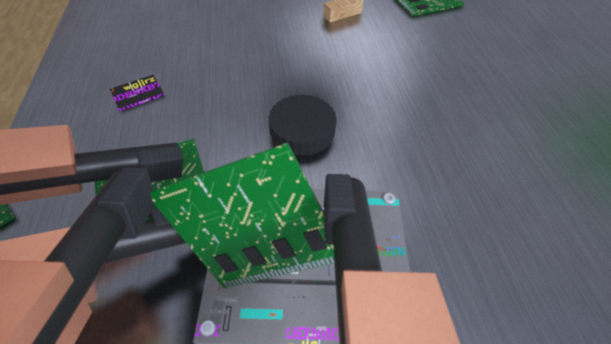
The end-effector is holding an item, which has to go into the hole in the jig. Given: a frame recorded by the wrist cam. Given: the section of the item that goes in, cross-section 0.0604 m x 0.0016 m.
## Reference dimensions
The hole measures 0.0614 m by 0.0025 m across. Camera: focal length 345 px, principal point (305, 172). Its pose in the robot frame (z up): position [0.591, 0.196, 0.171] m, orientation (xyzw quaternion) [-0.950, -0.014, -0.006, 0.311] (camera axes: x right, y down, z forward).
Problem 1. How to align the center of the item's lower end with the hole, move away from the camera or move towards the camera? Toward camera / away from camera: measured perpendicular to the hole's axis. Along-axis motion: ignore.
Away
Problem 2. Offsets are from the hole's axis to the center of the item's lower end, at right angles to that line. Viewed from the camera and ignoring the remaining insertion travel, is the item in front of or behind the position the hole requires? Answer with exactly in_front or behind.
in_front
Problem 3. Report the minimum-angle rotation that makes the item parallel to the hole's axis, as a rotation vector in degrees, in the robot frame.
[21, 26, 0]
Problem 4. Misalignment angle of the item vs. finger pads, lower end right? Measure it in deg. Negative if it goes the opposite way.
25
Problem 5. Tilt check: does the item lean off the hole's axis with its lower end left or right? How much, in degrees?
Right, 22 degrees
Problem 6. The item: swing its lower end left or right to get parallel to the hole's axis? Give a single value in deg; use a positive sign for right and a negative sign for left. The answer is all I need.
-22
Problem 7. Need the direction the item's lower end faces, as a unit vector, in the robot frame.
[0.43, -0.35, -0.83]
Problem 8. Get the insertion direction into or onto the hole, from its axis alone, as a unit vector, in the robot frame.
[0.00, 0.00, -1.00]
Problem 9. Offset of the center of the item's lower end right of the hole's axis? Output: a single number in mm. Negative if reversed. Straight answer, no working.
-0.2
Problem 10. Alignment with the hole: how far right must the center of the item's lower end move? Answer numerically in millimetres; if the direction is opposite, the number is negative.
0.2
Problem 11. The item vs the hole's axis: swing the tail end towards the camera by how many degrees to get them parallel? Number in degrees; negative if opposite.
26
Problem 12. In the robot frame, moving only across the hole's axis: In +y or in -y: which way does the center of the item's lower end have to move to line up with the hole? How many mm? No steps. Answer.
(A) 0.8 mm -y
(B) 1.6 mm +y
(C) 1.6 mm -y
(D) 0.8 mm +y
B
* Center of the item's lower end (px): (282, 274)
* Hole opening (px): (283, 281)
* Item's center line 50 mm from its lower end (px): (223, 186)
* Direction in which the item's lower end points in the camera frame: [0.40, 0.78, 0.47]
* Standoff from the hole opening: 14.6 mm
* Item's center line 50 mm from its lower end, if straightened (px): (277, 219)
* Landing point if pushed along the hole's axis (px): (283, 284)
